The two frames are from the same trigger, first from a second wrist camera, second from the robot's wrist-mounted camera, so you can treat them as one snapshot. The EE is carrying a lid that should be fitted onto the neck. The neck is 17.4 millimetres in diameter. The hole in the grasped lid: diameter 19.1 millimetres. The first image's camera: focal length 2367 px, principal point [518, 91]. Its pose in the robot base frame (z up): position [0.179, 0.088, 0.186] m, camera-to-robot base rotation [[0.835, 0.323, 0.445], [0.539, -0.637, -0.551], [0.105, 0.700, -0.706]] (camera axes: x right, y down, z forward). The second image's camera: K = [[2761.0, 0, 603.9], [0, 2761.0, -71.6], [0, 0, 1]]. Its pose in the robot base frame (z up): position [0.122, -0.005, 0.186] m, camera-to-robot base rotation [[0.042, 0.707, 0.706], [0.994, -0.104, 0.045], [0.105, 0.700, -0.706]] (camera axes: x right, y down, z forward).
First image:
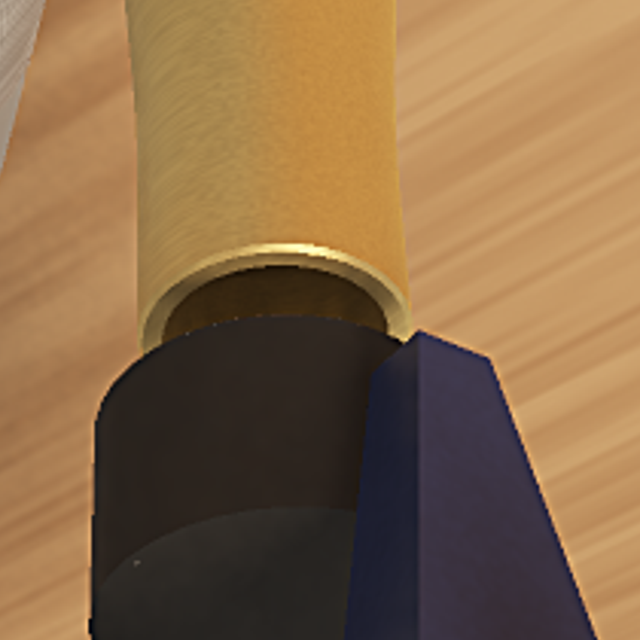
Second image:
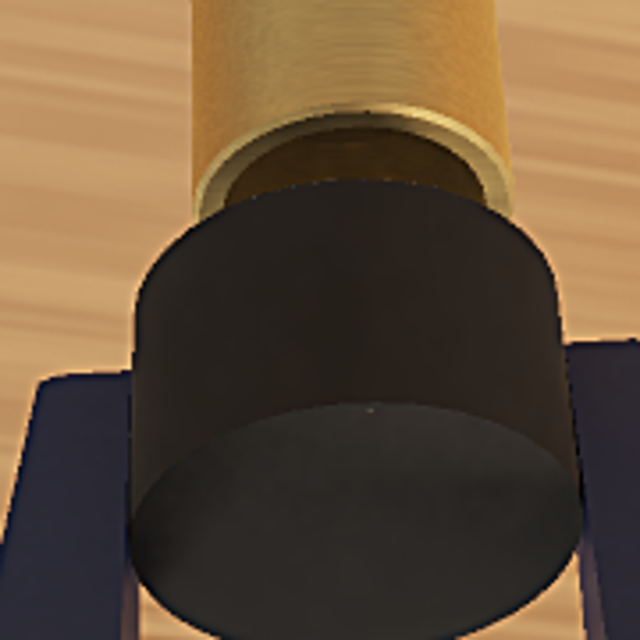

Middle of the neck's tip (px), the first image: [275, 340]
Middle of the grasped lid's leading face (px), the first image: [277, 428]
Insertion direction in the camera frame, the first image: [-0.11, -0.70, 0.71]
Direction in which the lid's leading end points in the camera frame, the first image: [-0.10, -0.70, 0.71]
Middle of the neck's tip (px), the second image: [354, 214]
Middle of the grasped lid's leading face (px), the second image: [347, 312]
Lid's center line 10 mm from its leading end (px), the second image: [355, 472]
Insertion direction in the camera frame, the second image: [-0.11, -0.70, 0.71]
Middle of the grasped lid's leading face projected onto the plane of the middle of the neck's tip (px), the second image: [343, 218]
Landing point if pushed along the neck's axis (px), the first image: [274, 347]

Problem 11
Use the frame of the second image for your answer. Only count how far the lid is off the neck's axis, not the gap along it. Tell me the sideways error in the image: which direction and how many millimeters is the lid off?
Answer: Left, 0.7 mm

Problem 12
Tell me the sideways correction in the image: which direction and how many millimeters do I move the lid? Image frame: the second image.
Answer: Right, 0.7 mm

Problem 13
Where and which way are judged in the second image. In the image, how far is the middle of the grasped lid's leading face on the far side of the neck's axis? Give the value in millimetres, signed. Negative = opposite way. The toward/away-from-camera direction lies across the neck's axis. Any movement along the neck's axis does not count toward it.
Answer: +0.3

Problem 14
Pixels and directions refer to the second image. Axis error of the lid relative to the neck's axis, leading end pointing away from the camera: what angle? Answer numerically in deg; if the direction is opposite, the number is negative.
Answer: 0

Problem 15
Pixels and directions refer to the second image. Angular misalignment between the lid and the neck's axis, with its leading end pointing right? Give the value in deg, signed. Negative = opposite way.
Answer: 0
